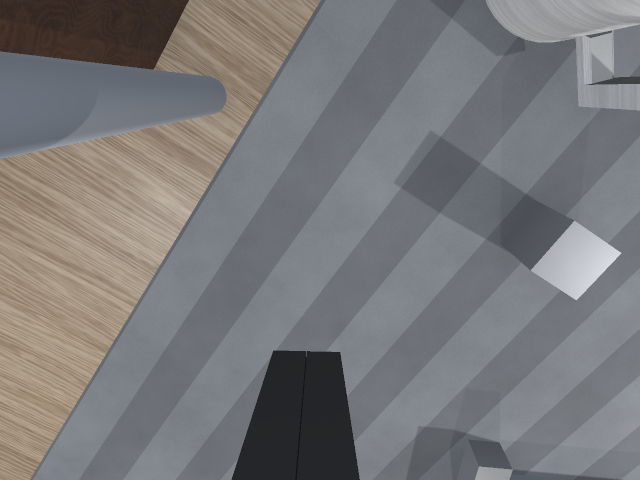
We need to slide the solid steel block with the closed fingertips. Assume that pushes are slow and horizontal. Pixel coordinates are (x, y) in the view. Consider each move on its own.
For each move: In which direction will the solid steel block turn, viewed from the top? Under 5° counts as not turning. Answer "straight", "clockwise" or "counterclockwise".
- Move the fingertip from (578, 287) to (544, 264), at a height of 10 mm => clockwise
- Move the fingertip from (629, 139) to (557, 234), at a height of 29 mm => counterclockwise
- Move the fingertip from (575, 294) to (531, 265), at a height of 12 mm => clockwise
